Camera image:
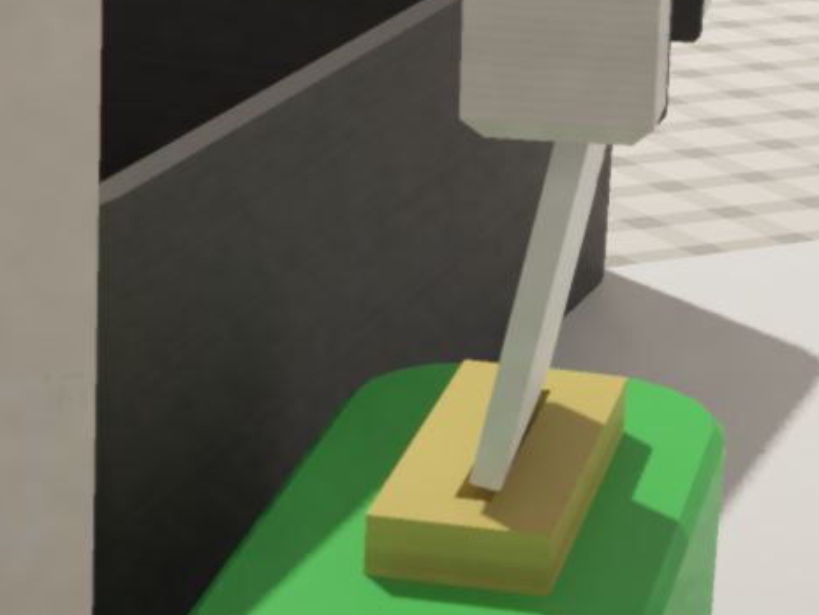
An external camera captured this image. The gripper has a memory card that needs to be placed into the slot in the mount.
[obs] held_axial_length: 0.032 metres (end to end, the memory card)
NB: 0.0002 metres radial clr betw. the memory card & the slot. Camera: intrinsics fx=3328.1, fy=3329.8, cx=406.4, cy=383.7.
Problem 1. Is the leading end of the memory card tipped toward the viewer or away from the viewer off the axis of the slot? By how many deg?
away, 2 deg
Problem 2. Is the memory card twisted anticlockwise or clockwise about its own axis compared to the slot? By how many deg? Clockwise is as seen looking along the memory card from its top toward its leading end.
anticlockwise, 2 deg
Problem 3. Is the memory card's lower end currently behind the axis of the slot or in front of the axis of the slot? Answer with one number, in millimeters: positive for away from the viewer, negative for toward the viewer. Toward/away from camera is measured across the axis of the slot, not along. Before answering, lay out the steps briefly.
Leading end at (509, 428), slot at (505, 441)
Gap along the axis ≈ 1.4 mm
Pushed straight in, it lands at (508, 448)
Its miss has a component of 6.5 px toward the viewer
Scale that way ≈ 4.79 px/mm
Offset = 6.5 / 4.79 = 1.4 mm
Final answer: -1.4
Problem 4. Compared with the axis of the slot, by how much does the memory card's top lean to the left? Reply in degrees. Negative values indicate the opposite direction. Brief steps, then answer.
Leading end at (509, 428)
20 mm back along its center line: (579, 155)
If it were straight, that would be at (525, 145)
The difference has a component of 54.0 px to the right
At about 15.02 px/mm, that's 54.0 / 15.02 = 3.6 mm
Its top leans asin(3.6 / 20) = 10° that way, so its leading end points to the left
Final answer: -10
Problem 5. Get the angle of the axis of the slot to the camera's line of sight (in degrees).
71 deg
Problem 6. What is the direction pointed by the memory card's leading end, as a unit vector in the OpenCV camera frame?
[-0.22, 0.91, 0.35]
